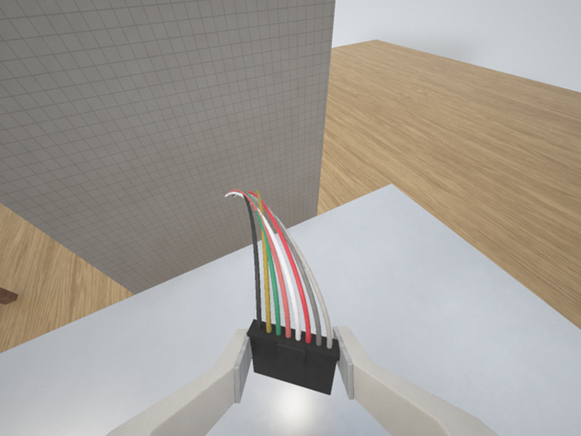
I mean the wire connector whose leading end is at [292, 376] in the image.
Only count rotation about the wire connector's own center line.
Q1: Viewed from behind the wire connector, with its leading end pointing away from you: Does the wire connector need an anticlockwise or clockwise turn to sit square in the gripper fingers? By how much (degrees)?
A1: anticlockwise, 16°
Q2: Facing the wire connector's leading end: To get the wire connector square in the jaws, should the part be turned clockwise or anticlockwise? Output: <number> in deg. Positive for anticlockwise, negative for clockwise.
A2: -16
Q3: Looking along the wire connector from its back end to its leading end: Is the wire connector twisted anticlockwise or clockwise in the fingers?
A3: clockwise
